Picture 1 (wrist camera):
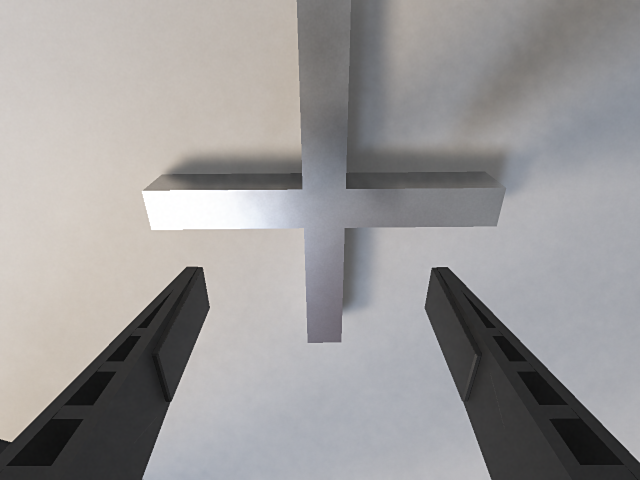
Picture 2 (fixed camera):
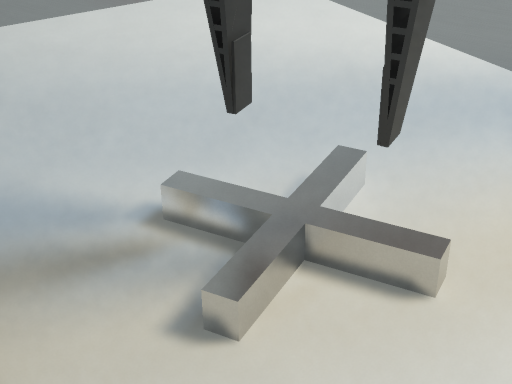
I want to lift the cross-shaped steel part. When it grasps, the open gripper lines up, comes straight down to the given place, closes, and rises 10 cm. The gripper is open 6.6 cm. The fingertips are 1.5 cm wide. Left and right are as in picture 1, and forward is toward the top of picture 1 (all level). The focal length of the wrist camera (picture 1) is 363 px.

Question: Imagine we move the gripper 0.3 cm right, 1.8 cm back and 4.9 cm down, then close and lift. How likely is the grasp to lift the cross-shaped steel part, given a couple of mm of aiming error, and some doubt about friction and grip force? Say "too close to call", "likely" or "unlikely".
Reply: likely

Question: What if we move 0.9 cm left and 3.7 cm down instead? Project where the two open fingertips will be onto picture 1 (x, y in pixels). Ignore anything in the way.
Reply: (210, 231) and (380, 232)

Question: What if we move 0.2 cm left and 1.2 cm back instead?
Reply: (207, 318) and (417, 319)
